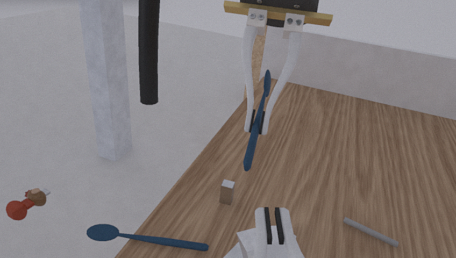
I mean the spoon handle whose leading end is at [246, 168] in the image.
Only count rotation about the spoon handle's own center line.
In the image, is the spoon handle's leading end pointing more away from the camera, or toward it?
toward
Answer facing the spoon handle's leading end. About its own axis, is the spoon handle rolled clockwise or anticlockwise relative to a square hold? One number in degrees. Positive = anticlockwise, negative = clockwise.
13
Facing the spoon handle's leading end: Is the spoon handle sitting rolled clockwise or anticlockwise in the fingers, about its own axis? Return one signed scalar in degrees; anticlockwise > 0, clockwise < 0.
13
